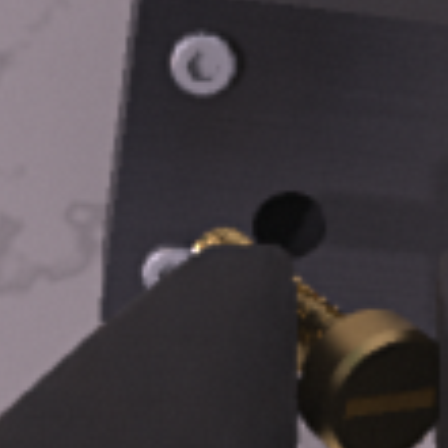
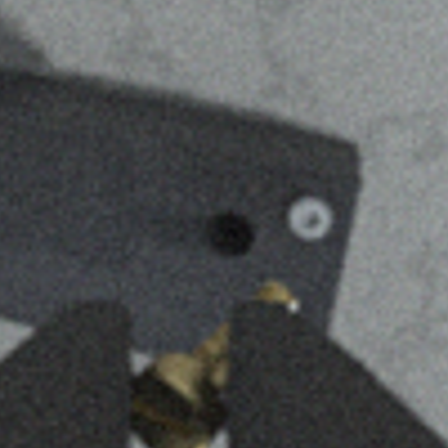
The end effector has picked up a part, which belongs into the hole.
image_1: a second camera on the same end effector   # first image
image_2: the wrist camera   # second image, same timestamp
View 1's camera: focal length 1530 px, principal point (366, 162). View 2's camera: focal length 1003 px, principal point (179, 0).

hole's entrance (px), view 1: (289, 226)
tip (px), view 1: (218, 257)
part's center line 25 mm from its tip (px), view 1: (388, 400)
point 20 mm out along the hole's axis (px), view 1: (316, 340)
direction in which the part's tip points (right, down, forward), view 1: [-0.50, -0.31, 0.81]
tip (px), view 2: (276, 303)
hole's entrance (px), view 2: (230, 235)
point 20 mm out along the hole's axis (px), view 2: (212, 309)
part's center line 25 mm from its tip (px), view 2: (164, 417)
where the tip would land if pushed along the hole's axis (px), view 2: (281, 261)
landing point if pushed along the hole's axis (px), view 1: (210, 196)

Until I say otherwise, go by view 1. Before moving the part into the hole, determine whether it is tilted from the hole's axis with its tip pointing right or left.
left

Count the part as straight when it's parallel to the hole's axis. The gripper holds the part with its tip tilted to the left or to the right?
The tip is tilted to the left.

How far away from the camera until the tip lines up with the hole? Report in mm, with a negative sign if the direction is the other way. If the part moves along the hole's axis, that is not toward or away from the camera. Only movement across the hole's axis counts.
3.9

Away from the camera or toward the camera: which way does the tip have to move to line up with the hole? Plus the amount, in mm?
away, 3.9 mm

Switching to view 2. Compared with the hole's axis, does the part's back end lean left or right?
left

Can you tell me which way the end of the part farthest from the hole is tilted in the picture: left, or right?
Left
